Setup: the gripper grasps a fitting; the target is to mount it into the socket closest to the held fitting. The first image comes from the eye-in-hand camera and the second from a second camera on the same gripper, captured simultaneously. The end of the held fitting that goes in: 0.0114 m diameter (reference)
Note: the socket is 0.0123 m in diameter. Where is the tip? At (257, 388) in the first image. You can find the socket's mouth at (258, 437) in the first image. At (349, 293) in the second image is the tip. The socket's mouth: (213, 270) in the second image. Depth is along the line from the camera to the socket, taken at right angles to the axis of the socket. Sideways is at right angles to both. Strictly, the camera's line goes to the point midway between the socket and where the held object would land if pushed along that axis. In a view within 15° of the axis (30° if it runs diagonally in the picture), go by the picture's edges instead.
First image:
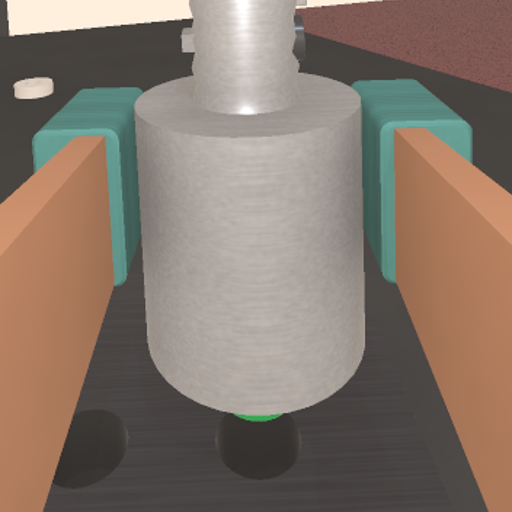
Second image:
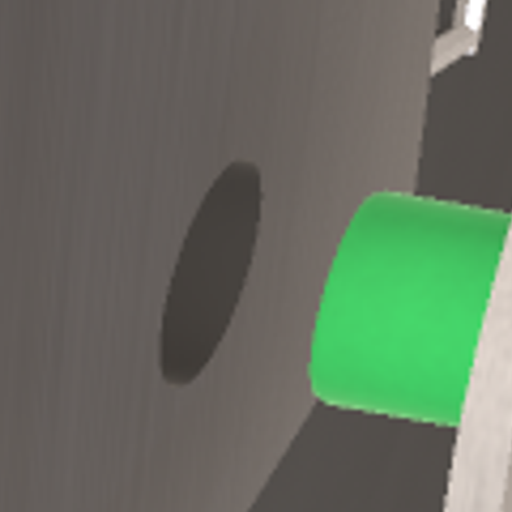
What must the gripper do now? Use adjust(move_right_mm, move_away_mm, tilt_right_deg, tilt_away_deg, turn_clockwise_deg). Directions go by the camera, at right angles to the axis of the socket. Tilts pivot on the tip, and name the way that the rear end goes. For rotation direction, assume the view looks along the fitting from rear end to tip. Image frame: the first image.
adjust(-0.1, -0.4, 0, 0, 0)
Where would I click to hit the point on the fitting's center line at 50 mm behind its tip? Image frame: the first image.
(244, 43)
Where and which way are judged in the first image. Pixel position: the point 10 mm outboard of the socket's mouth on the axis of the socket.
(255, 373)
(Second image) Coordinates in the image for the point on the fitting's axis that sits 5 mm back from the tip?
(439, 309)
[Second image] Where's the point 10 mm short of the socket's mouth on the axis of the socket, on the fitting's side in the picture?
(395, 303)
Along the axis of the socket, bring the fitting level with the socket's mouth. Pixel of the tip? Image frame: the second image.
(216, 269)
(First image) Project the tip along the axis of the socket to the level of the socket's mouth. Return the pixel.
(259, 435)
